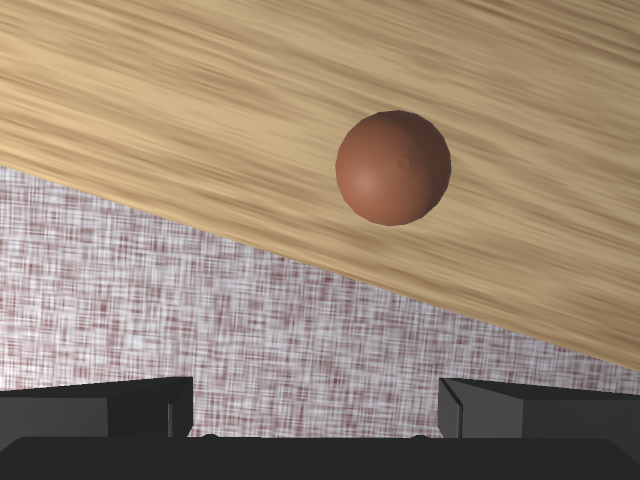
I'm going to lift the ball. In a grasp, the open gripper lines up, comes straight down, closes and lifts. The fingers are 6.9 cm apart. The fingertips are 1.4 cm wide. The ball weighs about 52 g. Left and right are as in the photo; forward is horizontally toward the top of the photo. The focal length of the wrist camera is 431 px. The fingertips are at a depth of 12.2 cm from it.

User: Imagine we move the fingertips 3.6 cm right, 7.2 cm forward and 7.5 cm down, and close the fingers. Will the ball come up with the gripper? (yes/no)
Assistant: no
